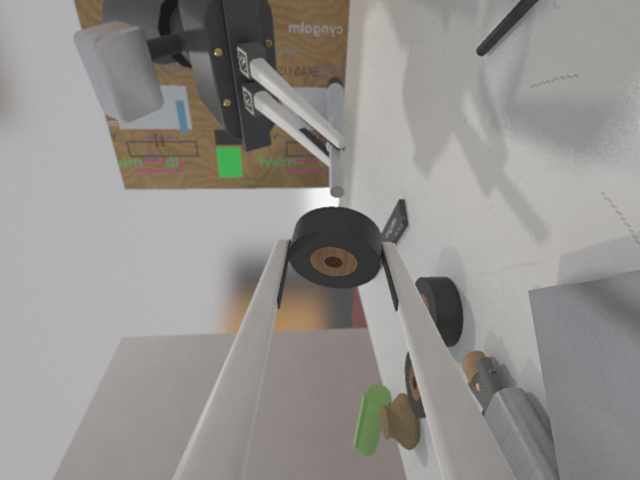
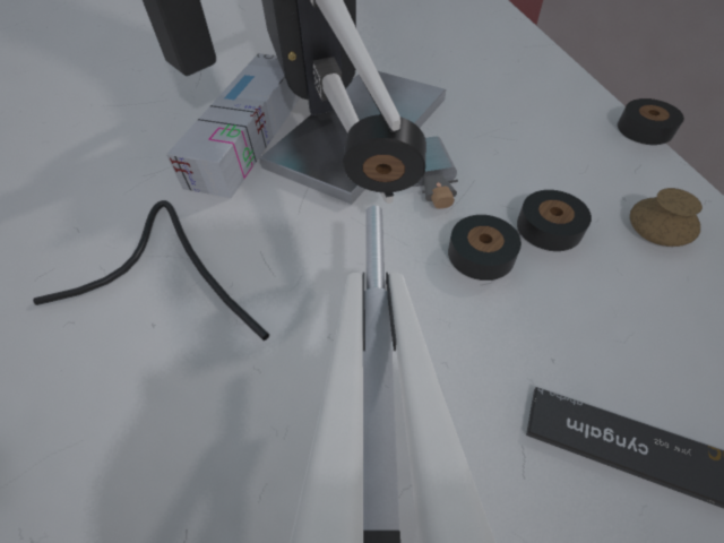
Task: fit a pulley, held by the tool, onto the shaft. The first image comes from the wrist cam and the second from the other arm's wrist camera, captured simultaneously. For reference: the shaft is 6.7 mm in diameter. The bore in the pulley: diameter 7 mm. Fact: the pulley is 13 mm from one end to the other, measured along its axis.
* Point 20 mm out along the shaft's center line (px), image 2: (373, 174)
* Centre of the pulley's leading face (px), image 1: (337, 236)
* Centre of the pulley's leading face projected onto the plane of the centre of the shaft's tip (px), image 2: (385, 211)
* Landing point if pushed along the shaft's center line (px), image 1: (337, 200)
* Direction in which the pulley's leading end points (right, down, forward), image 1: [0.15, -0.75, 0.64]
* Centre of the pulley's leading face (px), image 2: (383, 169)
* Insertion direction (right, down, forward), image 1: [0.02, -0.70, 0.71]
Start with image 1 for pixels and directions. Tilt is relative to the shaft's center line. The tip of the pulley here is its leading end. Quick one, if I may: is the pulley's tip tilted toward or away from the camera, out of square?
Toward
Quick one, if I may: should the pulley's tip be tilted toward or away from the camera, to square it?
Away
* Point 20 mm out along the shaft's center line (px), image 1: (337, 222)
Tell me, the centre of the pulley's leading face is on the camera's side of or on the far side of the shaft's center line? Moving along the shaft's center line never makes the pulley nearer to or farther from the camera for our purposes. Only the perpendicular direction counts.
Far side
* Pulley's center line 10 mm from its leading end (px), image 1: (334, 255)
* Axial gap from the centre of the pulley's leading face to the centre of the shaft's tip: 23.7 mm
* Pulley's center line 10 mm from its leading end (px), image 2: (385, 150)
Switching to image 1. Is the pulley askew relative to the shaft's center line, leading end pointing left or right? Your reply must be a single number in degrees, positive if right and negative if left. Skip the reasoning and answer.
+7
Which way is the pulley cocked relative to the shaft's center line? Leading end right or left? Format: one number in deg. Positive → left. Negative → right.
-7
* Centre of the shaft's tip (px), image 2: (374, 211)
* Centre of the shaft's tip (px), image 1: (337, 192)
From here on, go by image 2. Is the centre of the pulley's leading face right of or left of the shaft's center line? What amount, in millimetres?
4.5 mm right
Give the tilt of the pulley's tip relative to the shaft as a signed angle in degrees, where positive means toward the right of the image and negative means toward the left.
-5°
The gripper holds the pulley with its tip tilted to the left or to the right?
The tip is tilted to the left.
